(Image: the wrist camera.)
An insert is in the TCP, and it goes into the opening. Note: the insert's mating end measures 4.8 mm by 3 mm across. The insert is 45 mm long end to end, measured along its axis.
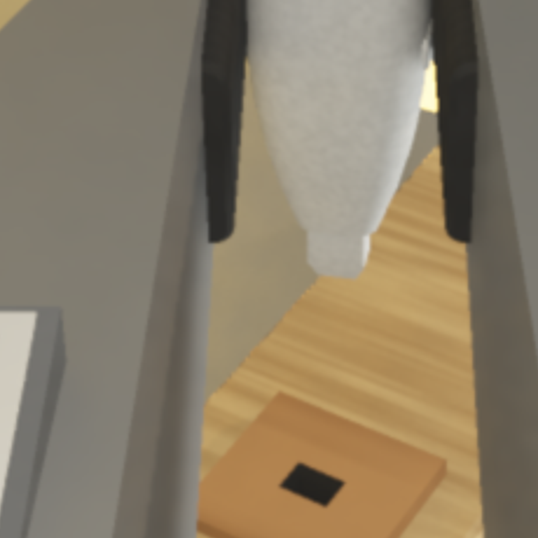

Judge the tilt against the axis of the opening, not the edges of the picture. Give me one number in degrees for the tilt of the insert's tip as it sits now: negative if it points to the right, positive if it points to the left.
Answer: +5°
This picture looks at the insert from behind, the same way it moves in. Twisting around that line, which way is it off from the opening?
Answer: Counterclockwise.
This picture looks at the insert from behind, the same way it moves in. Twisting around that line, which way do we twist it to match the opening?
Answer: Clockwise.
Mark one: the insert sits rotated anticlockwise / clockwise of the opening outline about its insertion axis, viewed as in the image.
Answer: anticlockwise
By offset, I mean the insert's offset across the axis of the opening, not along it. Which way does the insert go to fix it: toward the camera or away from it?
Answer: Toward the camera, 6 mm.
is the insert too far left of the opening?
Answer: no
